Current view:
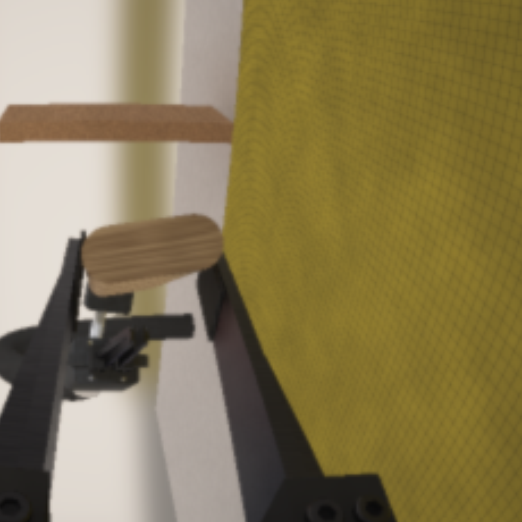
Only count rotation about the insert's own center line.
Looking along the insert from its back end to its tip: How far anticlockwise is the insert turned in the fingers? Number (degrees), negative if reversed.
13
